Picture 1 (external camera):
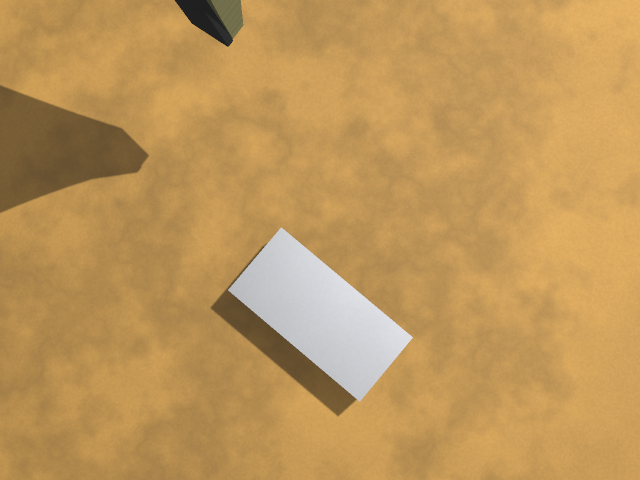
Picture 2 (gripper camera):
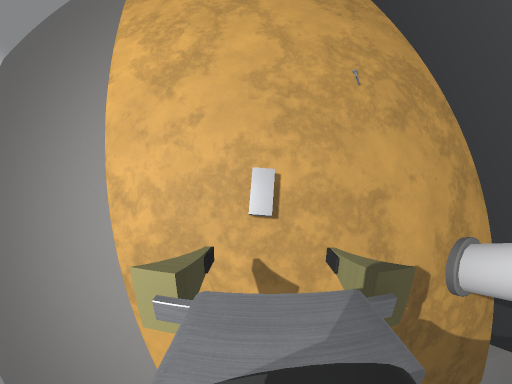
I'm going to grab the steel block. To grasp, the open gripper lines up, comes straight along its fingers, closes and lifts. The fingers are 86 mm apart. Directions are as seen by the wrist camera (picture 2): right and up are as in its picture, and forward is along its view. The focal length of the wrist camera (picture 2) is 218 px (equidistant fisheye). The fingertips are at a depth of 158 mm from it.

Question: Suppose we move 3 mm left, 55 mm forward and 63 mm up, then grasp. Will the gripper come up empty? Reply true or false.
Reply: true

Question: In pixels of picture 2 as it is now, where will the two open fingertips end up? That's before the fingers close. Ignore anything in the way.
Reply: (220, 175) and (307, 176)

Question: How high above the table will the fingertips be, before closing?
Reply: 25 mm

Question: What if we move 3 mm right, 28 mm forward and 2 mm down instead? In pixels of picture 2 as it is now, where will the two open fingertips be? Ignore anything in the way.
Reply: (223, 246) and (319, 247)
